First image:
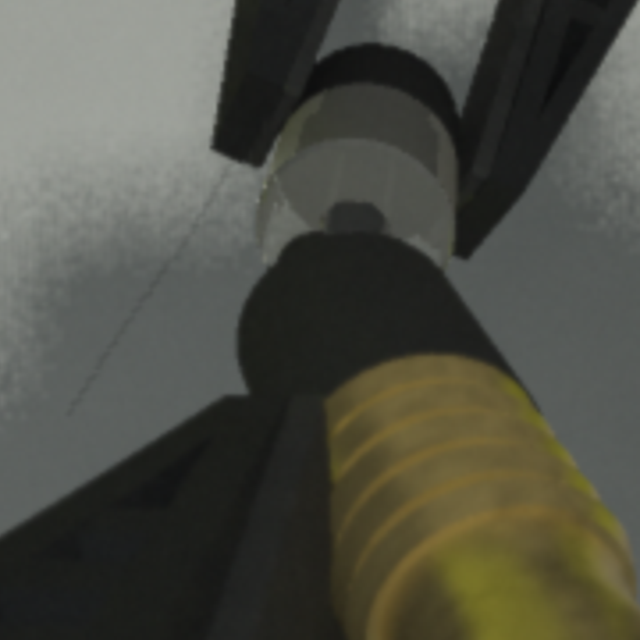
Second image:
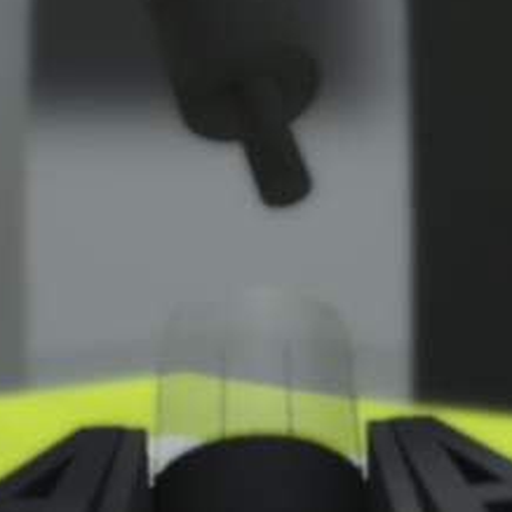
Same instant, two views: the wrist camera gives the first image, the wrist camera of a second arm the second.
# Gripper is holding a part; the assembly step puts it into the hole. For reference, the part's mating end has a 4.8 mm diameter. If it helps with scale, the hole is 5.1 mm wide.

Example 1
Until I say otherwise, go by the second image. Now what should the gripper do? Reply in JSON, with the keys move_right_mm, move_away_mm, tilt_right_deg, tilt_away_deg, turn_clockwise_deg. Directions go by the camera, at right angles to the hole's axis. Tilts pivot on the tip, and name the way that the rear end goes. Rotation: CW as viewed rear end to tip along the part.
{"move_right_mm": -3.3, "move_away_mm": 2.9, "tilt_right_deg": 14, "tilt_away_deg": 10, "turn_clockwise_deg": 0}
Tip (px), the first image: [312, 263]
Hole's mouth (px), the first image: [354, 232]
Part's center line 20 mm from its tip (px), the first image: [382, 400]
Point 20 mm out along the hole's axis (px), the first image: [331, 361]
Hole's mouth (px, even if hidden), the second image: [254, 346]
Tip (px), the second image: [287, 192]
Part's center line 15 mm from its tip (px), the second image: [241, 69]
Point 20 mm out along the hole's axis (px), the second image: [248, 172]
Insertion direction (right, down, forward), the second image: [0.01, 0.57, -0.82]
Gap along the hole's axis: 14.0 mm
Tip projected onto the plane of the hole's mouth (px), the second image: [296, 320]
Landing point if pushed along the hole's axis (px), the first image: [330, 182]
